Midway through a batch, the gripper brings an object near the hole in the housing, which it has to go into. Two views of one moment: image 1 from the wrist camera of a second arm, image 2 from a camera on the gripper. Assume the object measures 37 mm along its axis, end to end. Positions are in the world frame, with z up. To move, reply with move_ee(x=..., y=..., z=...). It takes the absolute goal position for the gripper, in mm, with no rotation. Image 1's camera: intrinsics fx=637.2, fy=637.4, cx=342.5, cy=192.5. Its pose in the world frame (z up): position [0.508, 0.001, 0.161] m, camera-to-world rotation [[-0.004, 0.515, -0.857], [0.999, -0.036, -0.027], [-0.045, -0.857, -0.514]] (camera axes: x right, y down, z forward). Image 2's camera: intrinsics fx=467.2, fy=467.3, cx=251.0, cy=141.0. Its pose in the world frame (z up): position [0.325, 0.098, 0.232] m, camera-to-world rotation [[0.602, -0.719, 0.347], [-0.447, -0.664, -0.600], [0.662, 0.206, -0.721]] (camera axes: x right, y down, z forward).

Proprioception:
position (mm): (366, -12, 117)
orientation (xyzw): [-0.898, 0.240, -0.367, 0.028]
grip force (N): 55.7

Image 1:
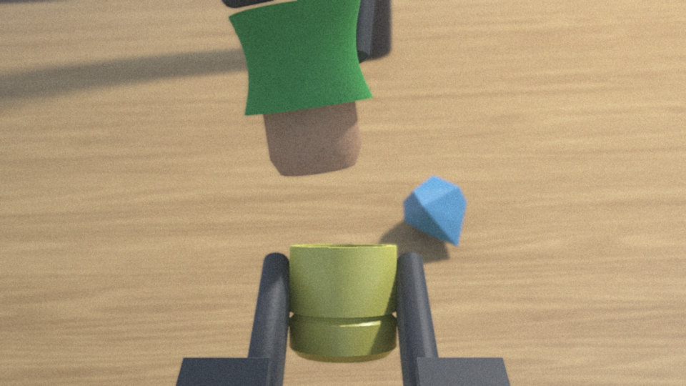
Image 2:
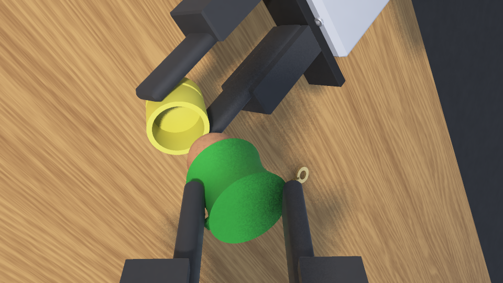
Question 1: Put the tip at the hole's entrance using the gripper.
move_ee(x=369, y=-7, z=97)
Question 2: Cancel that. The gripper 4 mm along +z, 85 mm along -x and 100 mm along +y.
move_ee(x=281, y=88, z=121)
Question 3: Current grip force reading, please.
55.7 N
